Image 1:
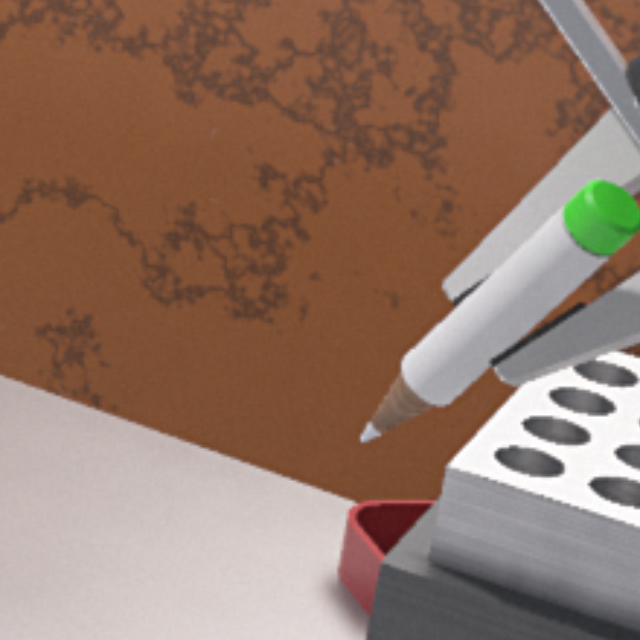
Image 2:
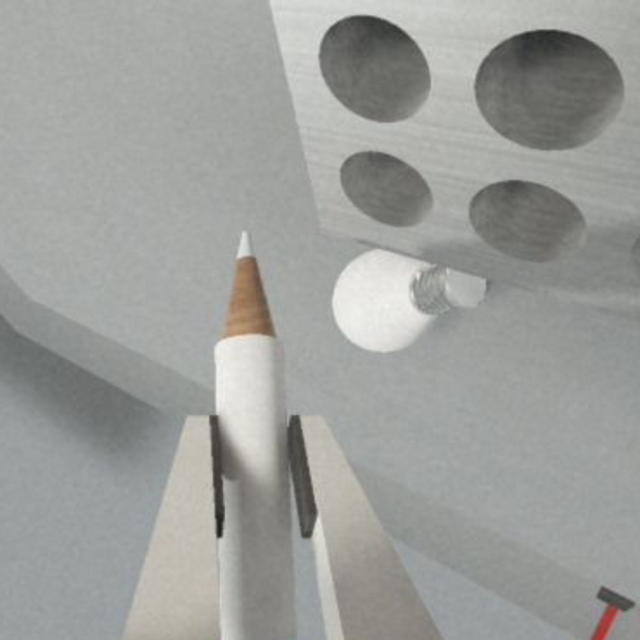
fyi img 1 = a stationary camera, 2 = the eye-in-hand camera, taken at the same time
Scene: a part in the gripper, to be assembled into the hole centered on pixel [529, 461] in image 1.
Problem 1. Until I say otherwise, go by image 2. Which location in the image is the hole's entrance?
x=384, y=191
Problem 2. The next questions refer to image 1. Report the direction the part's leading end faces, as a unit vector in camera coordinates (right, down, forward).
[-0.41, 0.61, 0.68]
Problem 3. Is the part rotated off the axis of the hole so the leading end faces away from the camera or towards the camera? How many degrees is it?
away, 22 degrees
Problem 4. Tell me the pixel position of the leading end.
x=362, y=440
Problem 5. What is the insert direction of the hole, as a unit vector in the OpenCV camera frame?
[-0.10, 0.94, 0.31]
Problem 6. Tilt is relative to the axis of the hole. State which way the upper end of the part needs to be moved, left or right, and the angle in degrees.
Left, 27 degrees
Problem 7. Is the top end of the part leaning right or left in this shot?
Right.
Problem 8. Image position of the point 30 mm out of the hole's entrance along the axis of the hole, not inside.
x=555, y=336
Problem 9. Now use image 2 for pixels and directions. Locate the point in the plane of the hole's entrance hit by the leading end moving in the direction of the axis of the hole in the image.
x=250, y=227
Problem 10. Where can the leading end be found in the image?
x=245, y=233
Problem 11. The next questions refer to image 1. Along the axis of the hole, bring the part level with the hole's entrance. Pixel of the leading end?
x=361, y=446
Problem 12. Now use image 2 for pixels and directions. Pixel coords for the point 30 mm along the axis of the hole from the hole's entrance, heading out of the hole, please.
x=283, y=341
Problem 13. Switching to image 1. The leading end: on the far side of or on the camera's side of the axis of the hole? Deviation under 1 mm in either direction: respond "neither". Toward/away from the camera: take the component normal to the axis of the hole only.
camera's side
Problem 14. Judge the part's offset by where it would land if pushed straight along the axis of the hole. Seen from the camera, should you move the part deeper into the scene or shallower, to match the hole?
Deeper
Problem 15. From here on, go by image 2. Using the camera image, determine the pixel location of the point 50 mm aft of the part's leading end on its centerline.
x=253, y=471
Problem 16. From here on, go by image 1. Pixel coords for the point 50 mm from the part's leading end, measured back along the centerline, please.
x=497, y=314
